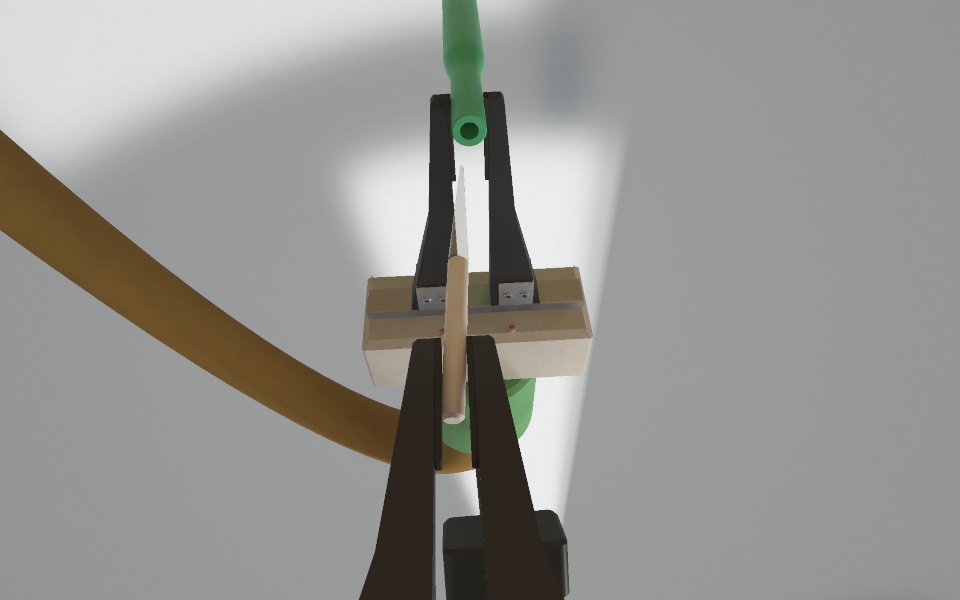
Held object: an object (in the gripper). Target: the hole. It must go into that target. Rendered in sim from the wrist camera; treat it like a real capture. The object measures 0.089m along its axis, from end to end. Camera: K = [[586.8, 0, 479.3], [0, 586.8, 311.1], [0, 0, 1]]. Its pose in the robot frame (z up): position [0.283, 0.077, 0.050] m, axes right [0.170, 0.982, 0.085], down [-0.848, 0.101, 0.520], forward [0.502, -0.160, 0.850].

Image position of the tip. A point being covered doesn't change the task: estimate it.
(461, 166)
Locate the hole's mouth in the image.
(469, 131)
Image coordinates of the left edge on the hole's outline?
(459, 131)
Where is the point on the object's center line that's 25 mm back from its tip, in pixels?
(459, 224)
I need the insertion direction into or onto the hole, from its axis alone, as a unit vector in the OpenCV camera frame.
[-0.05, -0.71, 0.70]
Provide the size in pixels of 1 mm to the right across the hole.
2.9
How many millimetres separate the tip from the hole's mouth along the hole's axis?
14.4 mm
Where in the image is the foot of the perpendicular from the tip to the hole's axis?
(471, 153)
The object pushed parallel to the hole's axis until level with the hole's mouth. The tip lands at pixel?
(460, 144)
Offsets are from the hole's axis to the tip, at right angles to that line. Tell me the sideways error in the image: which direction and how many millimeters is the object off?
Left, 3.3 mm
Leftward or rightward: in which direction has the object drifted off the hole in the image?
Leftward
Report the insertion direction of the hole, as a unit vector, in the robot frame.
[0.95, -0.23, 0.22]
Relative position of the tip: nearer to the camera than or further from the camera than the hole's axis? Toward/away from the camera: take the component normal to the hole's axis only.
Further
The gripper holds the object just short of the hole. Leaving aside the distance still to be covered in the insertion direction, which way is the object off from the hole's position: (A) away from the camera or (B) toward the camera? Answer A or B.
A
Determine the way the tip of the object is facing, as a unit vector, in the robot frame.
[0.99, -0.16, 0.03]
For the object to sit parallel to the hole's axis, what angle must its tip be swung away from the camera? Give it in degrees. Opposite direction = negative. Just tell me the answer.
+11
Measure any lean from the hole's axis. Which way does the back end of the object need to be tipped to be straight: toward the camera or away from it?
The back end needs to be tipped toward the camera.
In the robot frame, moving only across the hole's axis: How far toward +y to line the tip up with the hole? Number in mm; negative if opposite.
+3.2
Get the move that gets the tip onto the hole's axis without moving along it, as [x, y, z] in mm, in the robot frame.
[1.8, 3.2, -4.5]
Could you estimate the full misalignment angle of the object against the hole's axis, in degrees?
12°
